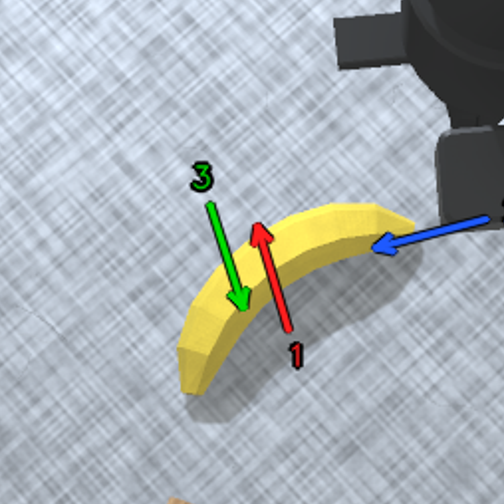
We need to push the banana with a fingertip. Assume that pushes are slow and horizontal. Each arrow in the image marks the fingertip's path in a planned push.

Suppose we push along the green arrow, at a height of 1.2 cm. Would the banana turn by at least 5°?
Yes
